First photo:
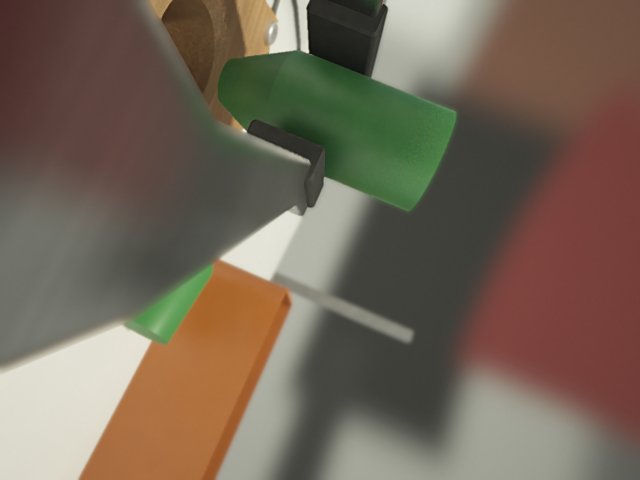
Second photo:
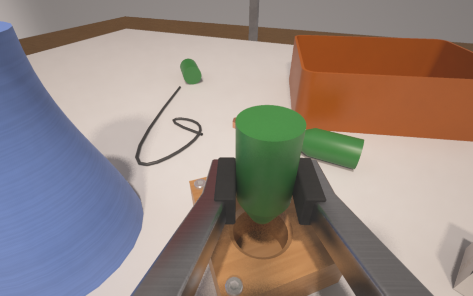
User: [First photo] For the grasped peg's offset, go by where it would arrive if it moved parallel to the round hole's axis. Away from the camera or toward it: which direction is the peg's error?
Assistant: Away from the camera.

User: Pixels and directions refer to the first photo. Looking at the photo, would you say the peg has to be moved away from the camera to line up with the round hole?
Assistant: No

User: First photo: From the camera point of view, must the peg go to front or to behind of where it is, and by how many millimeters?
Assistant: To front, 1.2 mm
